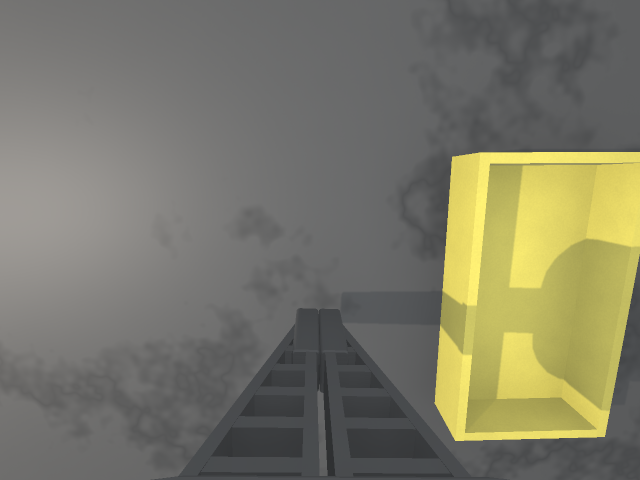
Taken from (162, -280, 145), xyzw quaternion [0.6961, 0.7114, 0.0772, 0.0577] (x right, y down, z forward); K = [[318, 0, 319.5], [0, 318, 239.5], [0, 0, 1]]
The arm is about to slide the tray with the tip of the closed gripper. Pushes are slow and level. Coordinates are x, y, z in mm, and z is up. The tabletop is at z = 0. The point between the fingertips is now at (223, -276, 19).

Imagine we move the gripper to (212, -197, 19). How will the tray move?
It slides along with almost no turn.

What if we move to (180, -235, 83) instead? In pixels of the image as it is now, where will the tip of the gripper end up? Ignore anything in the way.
(524, 274)

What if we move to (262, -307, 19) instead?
(247, 404)
